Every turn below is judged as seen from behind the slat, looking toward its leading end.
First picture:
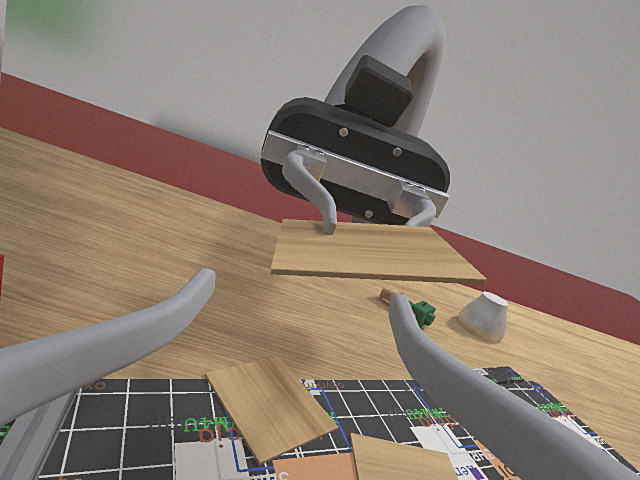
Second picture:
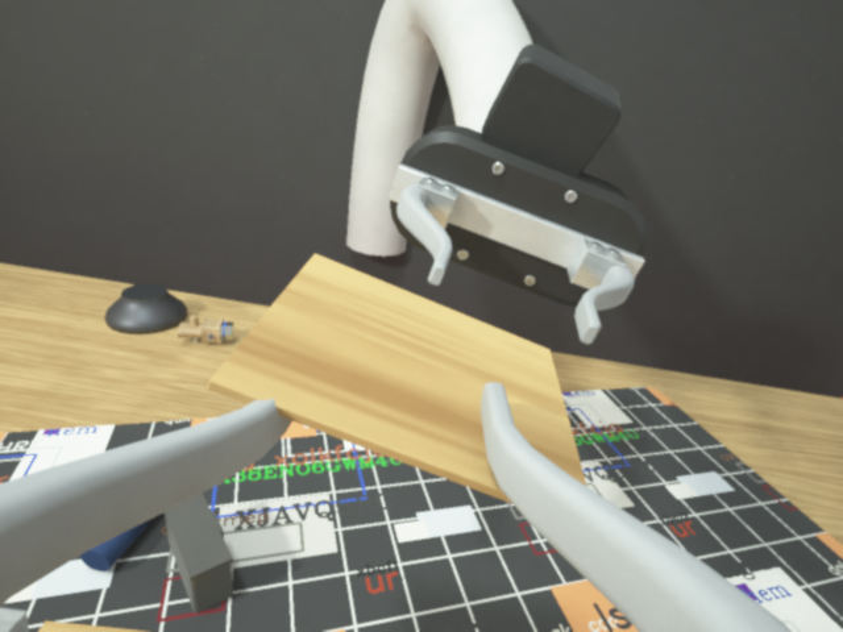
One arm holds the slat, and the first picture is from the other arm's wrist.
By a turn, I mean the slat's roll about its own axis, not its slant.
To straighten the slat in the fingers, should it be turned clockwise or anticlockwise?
anticlockwise

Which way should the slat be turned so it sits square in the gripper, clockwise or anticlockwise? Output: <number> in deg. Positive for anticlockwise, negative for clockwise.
16
